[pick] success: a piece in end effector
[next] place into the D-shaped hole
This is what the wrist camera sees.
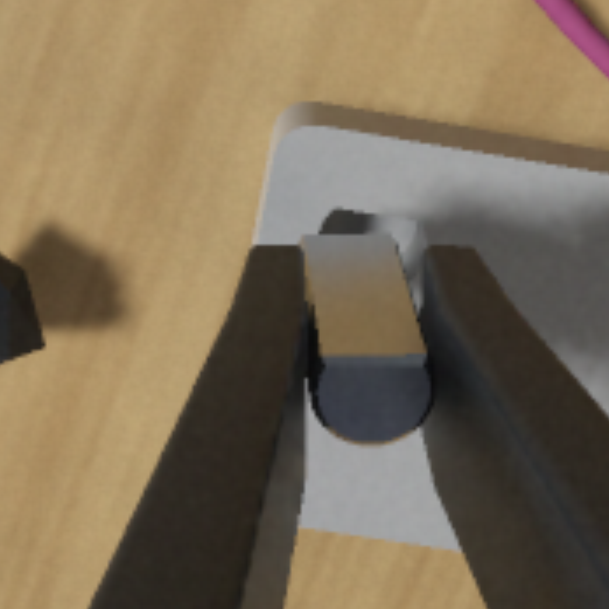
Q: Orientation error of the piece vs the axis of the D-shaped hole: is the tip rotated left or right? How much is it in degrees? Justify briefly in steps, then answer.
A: Tip at (346, 259)
30 mm back along its center line: (368, 365)
If it were straight, that would be at (362, 358)
The difference has a component of 4.1 px right
At about 8.62 px/mm, that's 4.1 / 8.62 = 0.5 mm
Its back end leans asin(0.5 / 30) = 1° that way, so its tip points left
So: 1° left

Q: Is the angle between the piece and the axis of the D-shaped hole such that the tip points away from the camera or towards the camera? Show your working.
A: If it were straight, the piece would be seen about 22° from end-on
It's seen about 24° from end-on
Its back end leans 24 - 22 = 2° away from the camera, so its tip points towards the camera
So: Towards

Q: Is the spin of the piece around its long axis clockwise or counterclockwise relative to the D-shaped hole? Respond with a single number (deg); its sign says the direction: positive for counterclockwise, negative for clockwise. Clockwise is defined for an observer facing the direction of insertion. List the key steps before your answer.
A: Across its tip, its midline runs from (300, 259) to (392, 259)
Matched to the D-shaped hole, that would run from (301, 252) to (391, 266)
So it's rolled about 10° counterclockwise
So: 10

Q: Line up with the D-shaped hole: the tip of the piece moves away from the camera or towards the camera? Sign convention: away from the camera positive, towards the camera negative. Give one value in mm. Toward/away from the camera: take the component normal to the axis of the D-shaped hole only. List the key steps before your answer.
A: Tip at (346, 259), D-shaped hole at (371, 246)
Gap along the axis ≈ 10.9 mm
Pushed straight in, it lands at (342, 230)
Its miss has a component of 20.9 px towards the camera
Scale that way ≈ 6.53 px/mm
Offset = 20.9 / 6.53 = 3.2 mm
So: 3.2

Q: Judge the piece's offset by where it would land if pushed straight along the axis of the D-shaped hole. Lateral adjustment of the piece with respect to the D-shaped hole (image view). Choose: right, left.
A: Right

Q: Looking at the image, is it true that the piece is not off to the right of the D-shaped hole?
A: Yes
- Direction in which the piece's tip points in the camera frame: [-0.04, -0.23, 0.97]
